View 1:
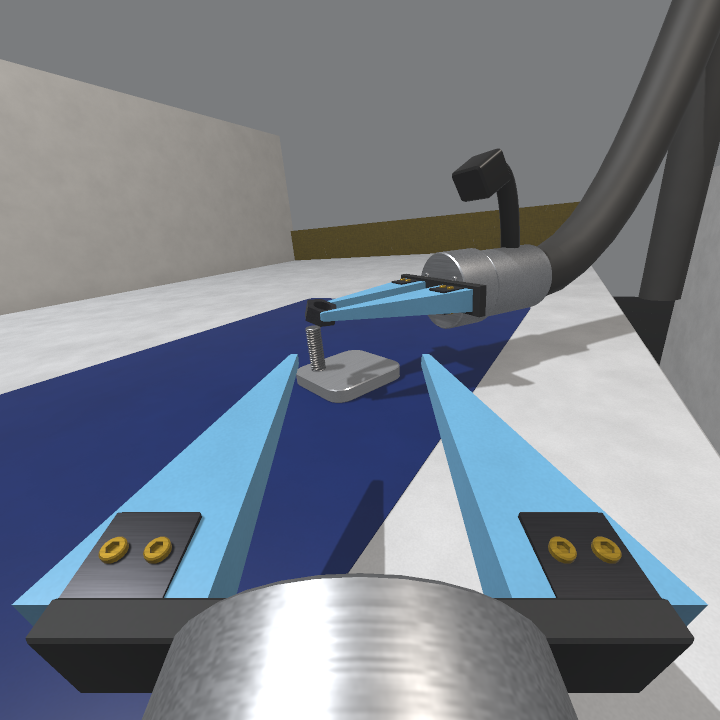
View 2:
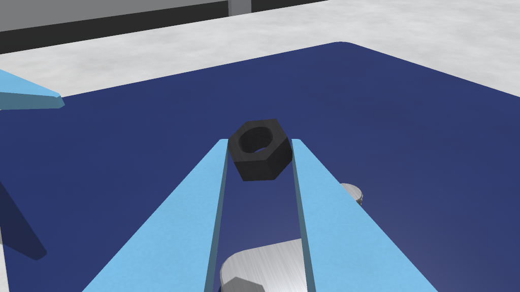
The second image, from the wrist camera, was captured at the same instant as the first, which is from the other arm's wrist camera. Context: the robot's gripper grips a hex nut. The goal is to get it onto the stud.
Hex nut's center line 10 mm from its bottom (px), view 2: [255, 139]
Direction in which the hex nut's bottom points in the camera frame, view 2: [0.30, 0.69, 0.66]
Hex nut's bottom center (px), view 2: [264, 159]
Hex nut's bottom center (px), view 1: [319, 319]
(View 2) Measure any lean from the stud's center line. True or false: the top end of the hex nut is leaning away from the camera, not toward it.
False
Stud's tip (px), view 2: [346, 192]
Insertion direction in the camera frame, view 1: [0.09, 0.93, 0.35]
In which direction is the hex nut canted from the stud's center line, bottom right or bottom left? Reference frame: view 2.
Right
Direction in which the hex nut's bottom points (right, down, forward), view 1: [-0.24, 0.83, 0.51]
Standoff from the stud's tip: 12.3 mm
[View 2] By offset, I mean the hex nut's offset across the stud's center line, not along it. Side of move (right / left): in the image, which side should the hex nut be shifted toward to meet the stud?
Right
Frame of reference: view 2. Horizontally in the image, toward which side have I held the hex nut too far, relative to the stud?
The left.
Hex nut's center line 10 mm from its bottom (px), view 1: [322, 305]
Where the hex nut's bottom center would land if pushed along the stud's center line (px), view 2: [264, 188]
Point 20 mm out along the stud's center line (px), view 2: [352, 144]
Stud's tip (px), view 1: [312, 327]
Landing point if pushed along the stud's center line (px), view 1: [321, 337]
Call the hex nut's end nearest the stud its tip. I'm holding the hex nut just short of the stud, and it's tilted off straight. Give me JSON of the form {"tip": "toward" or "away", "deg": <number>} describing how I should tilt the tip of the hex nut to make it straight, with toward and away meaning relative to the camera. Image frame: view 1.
{"tip": "toward", "deg": 14}
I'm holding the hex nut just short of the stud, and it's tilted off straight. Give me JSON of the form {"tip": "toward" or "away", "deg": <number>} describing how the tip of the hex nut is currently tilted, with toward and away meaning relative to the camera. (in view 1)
{"tip": "away", "deg": 14}
